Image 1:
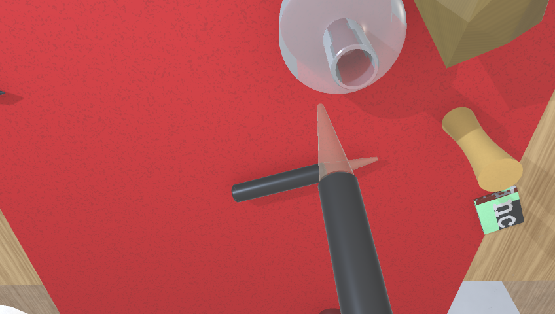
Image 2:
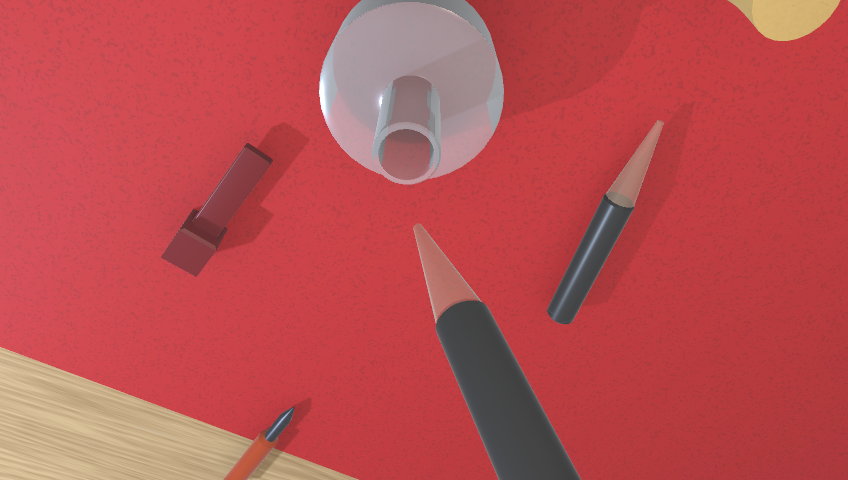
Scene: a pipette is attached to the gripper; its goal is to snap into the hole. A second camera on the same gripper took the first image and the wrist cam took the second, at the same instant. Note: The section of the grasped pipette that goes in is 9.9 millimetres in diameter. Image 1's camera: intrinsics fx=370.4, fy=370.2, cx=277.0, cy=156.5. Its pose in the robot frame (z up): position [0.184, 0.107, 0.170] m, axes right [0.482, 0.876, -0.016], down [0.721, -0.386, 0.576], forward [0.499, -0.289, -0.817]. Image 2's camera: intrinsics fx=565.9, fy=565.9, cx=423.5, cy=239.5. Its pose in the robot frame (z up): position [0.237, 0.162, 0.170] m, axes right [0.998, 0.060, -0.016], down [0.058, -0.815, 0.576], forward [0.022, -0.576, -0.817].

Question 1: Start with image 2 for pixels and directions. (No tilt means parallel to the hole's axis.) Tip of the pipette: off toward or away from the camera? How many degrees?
Toward, 3°

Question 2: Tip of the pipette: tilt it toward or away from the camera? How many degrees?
Away, 3°

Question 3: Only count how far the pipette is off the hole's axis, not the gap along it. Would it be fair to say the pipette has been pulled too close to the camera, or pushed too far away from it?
pushed

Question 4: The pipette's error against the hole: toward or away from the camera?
Away

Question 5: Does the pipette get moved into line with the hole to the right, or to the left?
left

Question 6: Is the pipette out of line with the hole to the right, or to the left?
right

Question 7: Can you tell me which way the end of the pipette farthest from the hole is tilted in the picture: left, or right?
Right

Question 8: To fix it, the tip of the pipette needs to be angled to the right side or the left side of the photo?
It needs to be angled to the right side.
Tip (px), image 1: (320, 105)
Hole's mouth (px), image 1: (355, 68)
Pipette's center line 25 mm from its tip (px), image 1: (334, 169)
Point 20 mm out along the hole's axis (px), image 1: (366, 96)
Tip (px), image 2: (417, 226)
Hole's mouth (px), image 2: (406, 155)
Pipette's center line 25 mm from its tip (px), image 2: (454, 303)
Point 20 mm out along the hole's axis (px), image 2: (402, 202)
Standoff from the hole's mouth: 0.67 cm
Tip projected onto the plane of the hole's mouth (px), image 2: (418, 211)
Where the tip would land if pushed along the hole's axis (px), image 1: (318, 96)
